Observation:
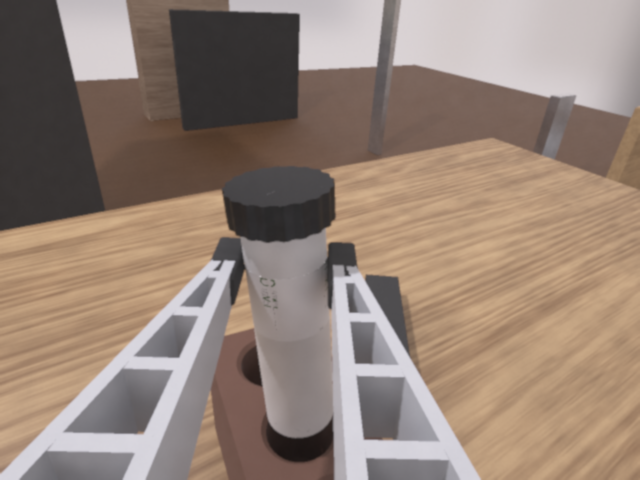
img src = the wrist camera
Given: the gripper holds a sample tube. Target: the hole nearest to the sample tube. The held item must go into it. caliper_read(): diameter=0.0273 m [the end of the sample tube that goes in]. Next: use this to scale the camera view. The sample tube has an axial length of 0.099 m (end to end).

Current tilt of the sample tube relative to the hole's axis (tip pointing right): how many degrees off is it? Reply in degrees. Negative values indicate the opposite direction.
5
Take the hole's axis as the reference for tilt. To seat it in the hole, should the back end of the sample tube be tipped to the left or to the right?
right
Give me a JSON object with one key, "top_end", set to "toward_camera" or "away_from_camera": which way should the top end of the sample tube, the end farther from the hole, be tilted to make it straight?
{"top_end": "toward_camera"}
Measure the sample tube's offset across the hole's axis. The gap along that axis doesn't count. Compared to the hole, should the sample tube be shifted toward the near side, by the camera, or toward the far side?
Toward the near side, 3 mm.
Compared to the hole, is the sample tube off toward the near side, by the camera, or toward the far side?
Toward the far side, 3 mm.
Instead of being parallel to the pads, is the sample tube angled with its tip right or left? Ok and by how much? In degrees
right, 5°
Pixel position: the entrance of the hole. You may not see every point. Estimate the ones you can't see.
(300, 426)
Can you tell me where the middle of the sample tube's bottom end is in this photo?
(300, 409)
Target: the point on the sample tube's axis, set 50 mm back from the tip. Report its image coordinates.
(291, 313)
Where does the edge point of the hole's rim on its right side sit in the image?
(334, 427)
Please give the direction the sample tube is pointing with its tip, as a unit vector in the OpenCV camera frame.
[0.04, 0.89, 0.46]
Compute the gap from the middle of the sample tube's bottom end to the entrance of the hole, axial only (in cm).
0.6 cm
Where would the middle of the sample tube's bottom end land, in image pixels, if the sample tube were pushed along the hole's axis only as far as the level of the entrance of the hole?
(300, 419)
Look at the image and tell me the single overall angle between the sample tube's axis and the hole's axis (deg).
6°
